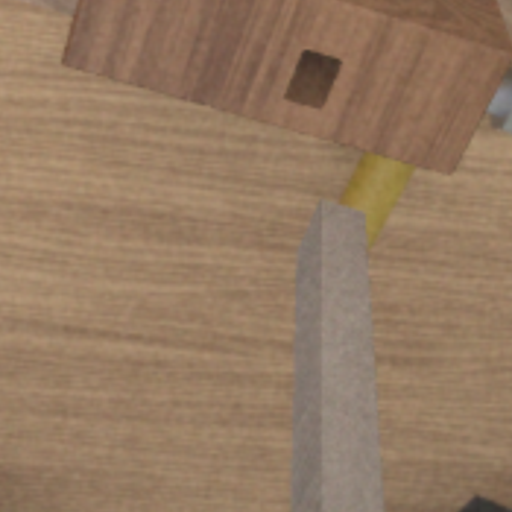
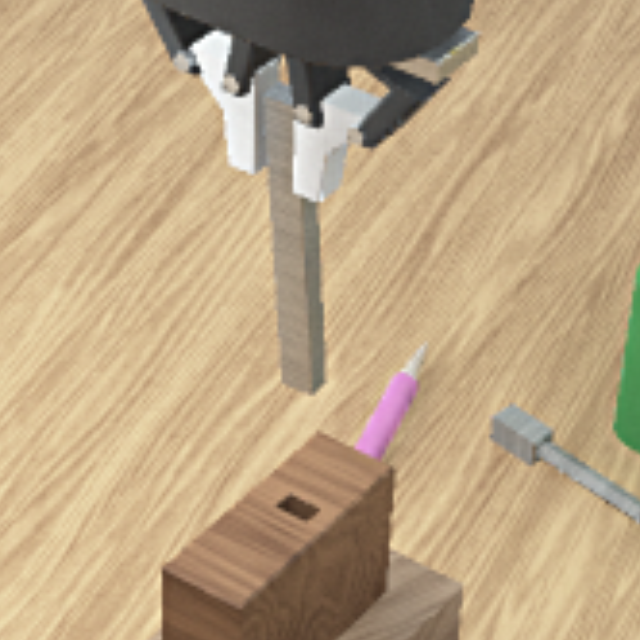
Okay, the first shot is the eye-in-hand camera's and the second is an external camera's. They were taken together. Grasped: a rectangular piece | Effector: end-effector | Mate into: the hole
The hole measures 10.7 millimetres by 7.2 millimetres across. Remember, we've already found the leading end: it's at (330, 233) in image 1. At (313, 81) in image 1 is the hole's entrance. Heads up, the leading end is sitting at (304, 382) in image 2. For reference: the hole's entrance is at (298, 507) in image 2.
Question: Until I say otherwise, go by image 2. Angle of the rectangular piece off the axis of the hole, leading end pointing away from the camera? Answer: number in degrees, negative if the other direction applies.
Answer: 1
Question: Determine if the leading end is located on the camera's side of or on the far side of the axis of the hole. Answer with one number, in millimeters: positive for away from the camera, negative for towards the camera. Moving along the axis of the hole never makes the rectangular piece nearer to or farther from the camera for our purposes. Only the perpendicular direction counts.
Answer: 1.0
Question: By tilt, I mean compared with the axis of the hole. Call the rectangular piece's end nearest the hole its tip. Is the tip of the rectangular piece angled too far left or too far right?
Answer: Too far right
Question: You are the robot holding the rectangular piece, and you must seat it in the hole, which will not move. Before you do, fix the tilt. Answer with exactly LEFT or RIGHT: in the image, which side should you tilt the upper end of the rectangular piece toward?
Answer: RIGHT
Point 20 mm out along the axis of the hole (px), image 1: (317, 145)
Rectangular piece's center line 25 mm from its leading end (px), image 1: (332, 345)
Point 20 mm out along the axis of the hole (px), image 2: (300, 451)
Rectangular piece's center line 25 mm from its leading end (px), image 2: (299, 307)
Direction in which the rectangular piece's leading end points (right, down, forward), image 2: [0.04, 0.71, 0.71]
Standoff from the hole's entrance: 43.0 mm
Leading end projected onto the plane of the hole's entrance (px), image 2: (299, 505)
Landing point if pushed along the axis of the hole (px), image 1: (319, 80)
